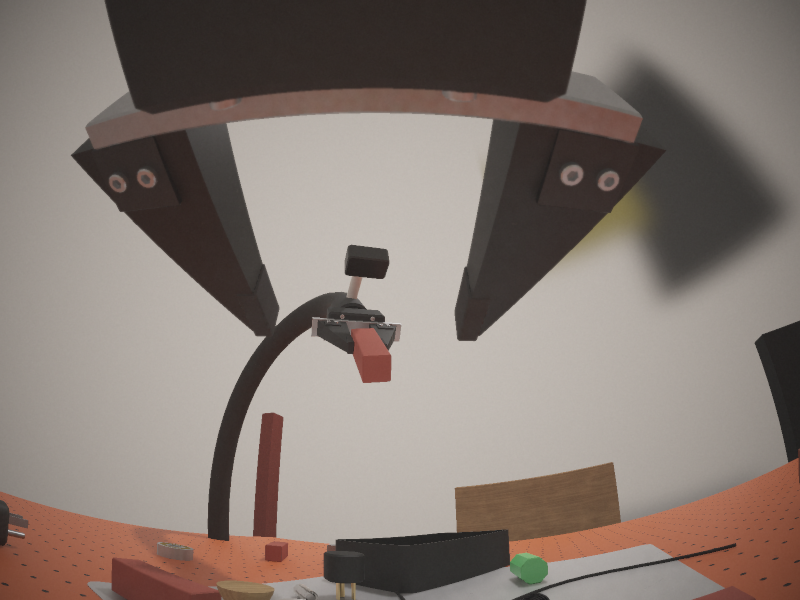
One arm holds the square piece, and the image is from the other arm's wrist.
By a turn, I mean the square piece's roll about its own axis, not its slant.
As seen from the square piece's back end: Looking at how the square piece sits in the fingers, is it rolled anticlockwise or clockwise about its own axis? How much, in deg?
Clockwise, 6°
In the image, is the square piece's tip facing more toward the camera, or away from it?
Toward
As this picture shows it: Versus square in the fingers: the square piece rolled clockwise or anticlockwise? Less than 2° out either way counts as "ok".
Anticlockwise
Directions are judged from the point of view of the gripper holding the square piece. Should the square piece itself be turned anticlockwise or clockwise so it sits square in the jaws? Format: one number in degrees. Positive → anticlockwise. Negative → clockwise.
6
